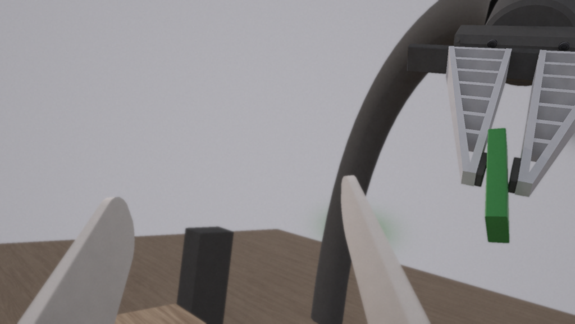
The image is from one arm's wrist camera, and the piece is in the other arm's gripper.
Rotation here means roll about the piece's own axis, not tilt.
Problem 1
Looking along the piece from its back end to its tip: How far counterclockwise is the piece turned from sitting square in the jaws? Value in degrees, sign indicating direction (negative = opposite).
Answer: -11
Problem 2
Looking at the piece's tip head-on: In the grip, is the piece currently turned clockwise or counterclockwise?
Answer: counterclockwise
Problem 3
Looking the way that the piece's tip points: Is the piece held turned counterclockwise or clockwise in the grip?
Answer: clockwise
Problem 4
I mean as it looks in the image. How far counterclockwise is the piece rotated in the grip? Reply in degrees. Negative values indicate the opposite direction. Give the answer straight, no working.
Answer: 11
